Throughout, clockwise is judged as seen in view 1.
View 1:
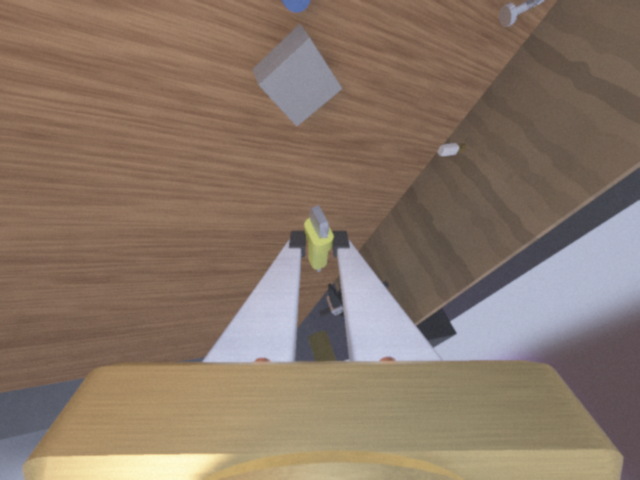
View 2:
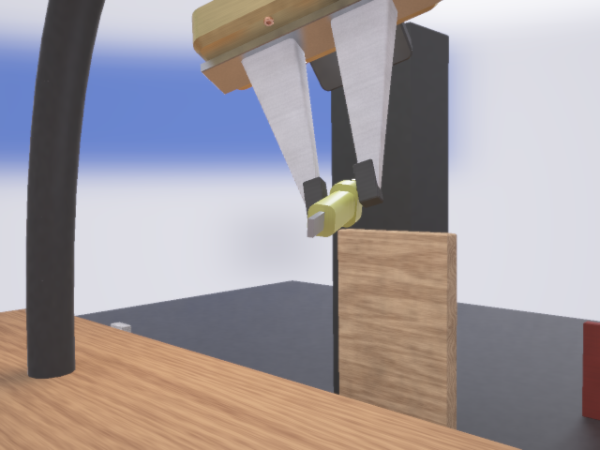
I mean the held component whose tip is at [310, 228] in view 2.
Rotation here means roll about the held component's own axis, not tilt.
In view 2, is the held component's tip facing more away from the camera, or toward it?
toward
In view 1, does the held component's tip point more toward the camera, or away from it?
away
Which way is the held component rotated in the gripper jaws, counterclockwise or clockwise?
counterclockwise
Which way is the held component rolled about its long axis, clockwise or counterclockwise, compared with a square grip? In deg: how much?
counterclockwise, 24°
